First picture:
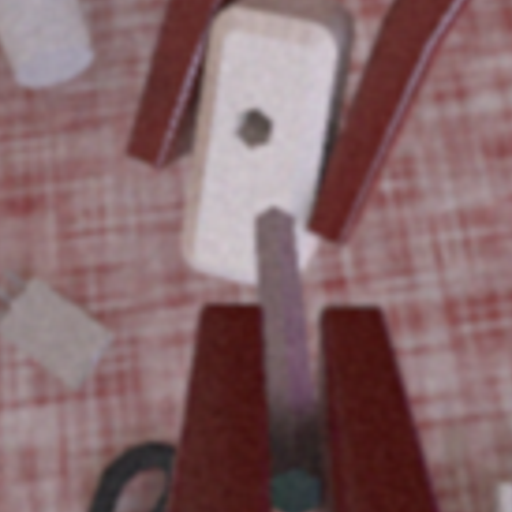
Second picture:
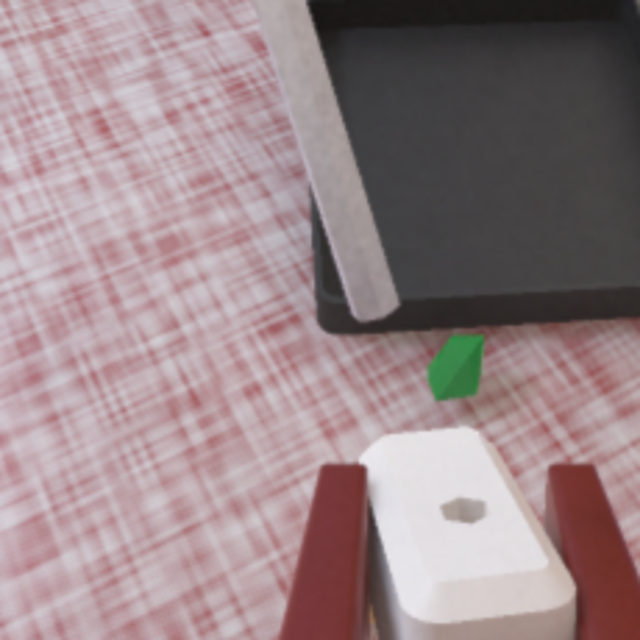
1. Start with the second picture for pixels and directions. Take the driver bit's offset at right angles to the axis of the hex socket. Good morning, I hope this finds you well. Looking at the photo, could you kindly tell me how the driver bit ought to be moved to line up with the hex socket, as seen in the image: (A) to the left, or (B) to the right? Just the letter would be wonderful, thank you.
B
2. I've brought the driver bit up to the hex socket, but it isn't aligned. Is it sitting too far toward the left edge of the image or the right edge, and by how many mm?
The left edge, 7.8 mm
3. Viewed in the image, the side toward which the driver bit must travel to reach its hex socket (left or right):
Right
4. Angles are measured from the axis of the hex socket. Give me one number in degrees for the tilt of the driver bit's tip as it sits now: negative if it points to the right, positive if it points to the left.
-15°
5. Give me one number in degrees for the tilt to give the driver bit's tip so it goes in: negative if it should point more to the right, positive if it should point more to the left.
+15°
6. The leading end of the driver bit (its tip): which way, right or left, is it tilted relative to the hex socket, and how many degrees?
Right, 15°
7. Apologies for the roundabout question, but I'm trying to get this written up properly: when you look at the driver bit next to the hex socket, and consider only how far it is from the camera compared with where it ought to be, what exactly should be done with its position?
Move it closer to the camera
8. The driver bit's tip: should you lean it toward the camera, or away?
toward
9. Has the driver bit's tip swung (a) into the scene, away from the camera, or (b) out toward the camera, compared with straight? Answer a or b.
a
